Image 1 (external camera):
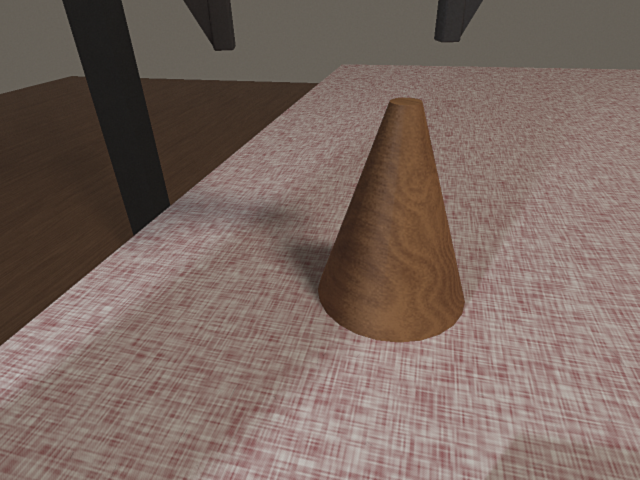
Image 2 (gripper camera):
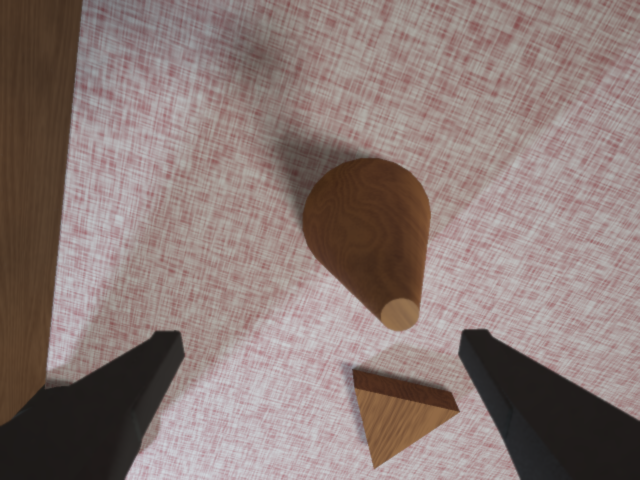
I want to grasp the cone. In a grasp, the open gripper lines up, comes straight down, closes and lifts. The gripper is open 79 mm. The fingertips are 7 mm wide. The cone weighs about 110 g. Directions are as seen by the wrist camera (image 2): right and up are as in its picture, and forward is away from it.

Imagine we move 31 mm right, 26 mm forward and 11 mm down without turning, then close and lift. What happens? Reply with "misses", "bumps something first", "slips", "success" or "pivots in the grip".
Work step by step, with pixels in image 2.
Open fingertips: [296, 352] and [516, 351]
Their height above the table: 99 mm
Way in: clear.
Between the pads: nothing. They close 16 mm short of it.
Answer: misses
